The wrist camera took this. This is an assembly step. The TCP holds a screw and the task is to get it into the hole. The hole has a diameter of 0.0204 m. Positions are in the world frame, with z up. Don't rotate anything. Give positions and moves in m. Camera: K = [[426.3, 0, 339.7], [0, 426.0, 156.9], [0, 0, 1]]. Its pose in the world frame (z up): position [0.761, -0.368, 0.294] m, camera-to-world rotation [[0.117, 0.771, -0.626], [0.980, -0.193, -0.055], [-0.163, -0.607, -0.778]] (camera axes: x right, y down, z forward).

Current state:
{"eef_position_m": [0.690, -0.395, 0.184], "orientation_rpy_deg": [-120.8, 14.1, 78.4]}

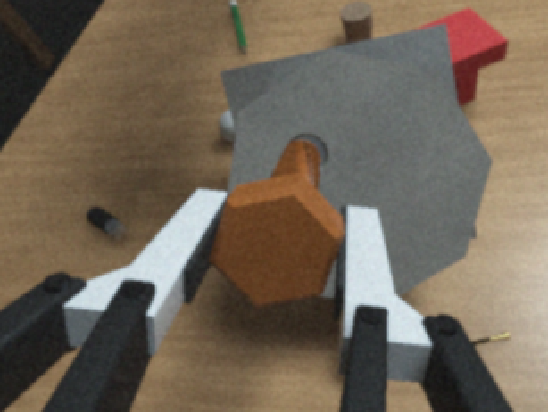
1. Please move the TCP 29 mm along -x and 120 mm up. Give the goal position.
[0.661, -0.395, 0.304]
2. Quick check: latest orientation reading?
[-120.8, 14.1, 78.4]
